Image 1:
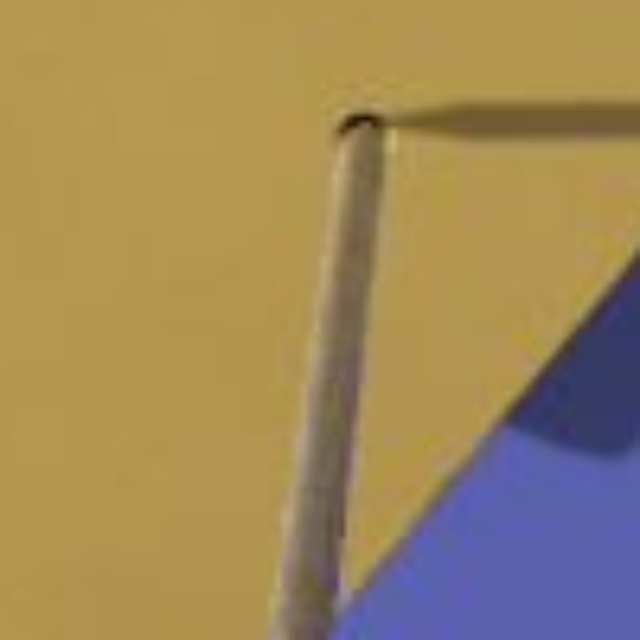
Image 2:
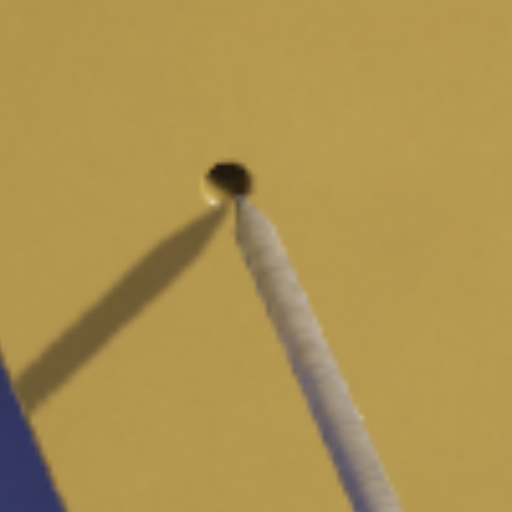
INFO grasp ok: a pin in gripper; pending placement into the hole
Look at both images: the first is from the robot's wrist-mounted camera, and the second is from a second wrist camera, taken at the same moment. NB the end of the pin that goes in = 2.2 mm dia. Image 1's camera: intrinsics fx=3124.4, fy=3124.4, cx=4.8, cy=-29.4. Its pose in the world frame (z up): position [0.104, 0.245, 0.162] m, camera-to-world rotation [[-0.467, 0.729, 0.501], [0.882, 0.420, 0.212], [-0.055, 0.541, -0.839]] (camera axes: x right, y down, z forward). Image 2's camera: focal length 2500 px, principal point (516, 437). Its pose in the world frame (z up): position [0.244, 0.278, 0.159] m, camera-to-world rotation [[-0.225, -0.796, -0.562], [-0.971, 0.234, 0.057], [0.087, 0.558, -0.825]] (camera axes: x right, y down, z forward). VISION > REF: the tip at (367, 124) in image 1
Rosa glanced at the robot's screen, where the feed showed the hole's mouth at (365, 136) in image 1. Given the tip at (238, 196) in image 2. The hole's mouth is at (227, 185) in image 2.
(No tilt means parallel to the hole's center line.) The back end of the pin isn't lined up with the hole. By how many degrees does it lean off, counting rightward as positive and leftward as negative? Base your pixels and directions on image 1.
-4°
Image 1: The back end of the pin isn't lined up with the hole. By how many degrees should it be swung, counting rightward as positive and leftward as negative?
+4°
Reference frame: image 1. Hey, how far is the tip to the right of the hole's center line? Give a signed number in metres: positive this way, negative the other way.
0.000
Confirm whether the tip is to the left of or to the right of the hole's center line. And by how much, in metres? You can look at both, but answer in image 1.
0.000 m
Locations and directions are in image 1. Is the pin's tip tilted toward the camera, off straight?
No.
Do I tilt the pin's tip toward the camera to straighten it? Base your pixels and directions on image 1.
Yes.
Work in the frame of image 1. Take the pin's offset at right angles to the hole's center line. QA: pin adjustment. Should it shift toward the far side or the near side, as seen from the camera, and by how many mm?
Far side, 1 mm
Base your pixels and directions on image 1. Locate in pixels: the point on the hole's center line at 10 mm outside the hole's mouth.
(374, 259)
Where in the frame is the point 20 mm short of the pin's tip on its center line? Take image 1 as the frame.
(346, 280)
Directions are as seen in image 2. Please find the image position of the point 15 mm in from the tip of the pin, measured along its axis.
(310, 358)
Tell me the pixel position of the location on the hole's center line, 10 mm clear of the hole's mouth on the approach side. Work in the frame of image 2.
(225, 274)
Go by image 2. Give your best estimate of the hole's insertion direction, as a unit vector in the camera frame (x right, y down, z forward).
[-0.09, -0.56, 0.83]
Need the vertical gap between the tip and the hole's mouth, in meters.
0.000
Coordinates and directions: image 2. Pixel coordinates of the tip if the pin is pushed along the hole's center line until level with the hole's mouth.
(238, 195)
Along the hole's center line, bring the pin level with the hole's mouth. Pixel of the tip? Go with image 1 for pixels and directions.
(366, 122)
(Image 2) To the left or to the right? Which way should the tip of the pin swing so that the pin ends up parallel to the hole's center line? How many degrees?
15° right
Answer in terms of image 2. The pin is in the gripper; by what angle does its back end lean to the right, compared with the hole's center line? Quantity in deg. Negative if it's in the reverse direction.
15
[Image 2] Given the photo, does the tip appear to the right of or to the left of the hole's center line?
right
